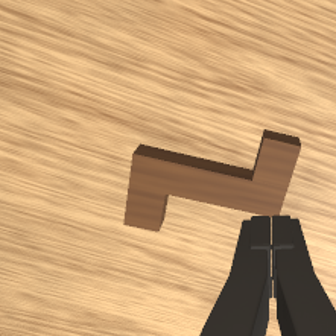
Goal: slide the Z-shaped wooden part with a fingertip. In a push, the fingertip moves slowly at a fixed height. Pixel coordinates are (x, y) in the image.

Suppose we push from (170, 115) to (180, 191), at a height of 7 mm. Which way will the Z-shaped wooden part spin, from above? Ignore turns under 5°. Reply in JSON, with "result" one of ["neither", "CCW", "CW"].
{"result": "CCW"}
